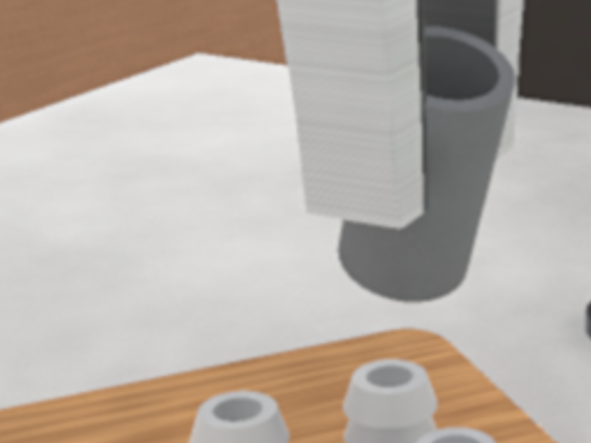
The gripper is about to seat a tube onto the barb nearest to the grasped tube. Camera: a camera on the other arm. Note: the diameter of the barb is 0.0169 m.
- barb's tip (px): [389, 376]
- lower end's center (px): [403, 257]
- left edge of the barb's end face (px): [352, 377]
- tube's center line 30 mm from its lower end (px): [433, 117]
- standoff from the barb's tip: 24.1 mm
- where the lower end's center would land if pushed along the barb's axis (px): [405, 384]
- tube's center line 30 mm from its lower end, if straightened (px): [400, 87]

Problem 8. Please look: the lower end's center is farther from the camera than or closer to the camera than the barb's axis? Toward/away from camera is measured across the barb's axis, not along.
closer

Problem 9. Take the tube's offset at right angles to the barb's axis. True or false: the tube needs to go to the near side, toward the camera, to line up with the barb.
False

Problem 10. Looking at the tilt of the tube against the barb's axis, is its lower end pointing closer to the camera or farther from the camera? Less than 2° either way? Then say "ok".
farther

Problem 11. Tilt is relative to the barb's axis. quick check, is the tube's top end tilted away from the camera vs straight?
no

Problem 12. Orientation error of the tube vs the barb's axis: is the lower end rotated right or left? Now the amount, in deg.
left, 10°
